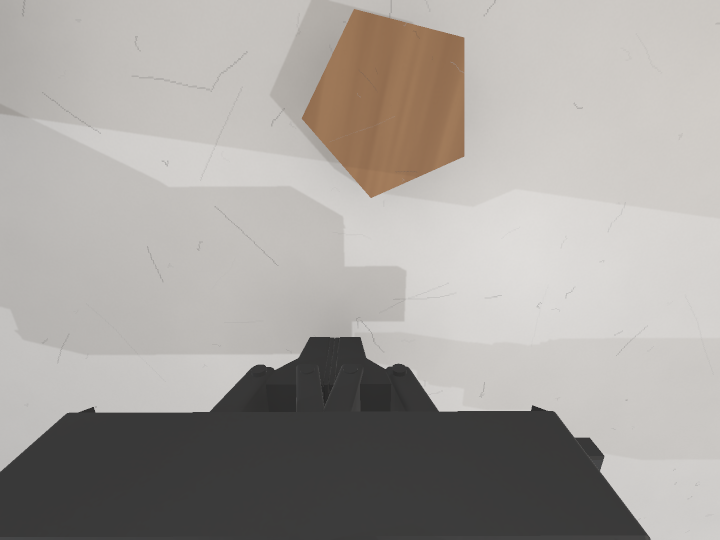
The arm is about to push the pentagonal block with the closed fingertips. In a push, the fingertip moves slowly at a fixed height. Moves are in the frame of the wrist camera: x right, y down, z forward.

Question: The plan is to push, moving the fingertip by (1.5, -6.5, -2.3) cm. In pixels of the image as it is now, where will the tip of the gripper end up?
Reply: (377, 165)

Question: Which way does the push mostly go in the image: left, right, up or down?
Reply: up

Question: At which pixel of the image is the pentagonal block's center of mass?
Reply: (388, 112)

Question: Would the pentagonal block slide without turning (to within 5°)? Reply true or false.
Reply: true

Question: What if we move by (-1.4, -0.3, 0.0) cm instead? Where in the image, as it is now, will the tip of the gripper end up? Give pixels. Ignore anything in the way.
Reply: (299, 343)
